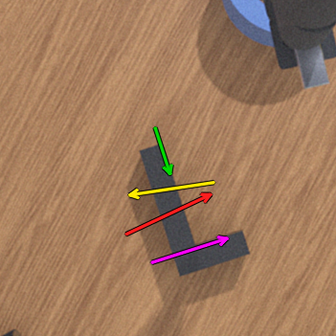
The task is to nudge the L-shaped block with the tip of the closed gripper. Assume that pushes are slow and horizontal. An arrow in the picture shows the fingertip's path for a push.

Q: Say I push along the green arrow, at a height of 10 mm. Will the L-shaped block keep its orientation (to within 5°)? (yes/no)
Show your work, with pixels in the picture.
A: The push goes from (155, 128) to (170, 173).
In the picture, it goes mostly down.
The center of mass is at (185, 220).
The push's line passes through the center of mass.
Pushing down, through the center of mass, slides it with almost no turn.
Answer: yes
